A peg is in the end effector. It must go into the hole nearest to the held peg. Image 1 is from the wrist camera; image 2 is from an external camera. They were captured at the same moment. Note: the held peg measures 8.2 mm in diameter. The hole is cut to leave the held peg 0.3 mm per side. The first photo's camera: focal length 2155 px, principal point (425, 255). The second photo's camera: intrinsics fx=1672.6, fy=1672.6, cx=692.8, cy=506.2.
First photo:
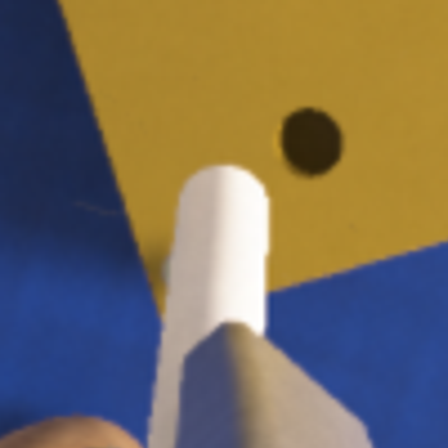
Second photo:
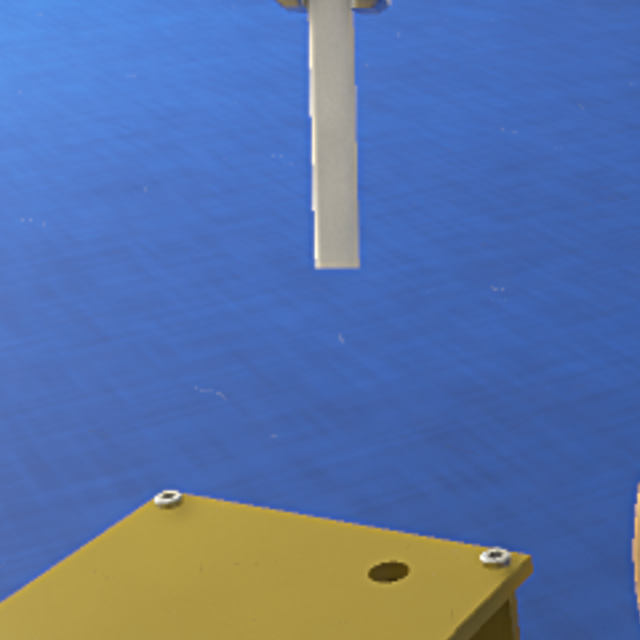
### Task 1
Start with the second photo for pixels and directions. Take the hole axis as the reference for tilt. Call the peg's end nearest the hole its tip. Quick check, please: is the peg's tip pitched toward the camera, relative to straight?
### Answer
Yes

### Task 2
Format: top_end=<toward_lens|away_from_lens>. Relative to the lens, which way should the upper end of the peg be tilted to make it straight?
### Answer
top_end=toward_lens

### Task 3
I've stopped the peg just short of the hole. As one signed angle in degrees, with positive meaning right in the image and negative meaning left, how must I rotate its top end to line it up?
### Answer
-6°

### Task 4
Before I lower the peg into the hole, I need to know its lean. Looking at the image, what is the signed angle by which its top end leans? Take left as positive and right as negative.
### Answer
-6°

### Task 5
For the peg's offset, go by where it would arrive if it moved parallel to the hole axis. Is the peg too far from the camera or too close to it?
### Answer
Too far from the camera, by 1.0 mm.

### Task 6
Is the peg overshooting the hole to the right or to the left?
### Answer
left

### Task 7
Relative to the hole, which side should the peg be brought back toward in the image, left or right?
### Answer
Right
